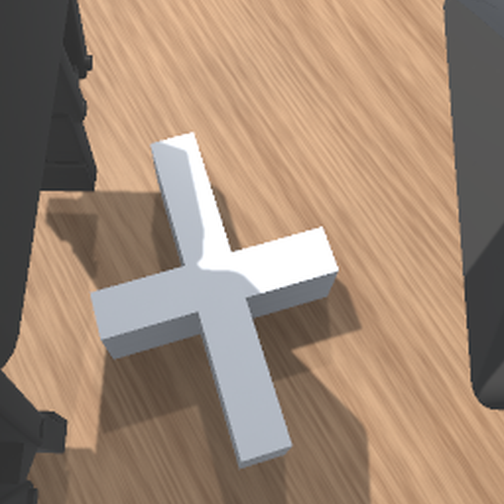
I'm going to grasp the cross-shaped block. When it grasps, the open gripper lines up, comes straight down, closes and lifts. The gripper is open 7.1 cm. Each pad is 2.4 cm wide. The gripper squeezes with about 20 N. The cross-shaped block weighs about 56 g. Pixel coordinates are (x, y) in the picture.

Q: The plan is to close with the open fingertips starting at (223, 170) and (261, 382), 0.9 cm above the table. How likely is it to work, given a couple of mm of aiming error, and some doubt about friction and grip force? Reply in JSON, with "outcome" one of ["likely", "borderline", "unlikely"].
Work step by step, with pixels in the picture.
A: Way in: a finger hits the cross-shaped block at (268, 371).
Answer: {"outcome": "unlikely"}
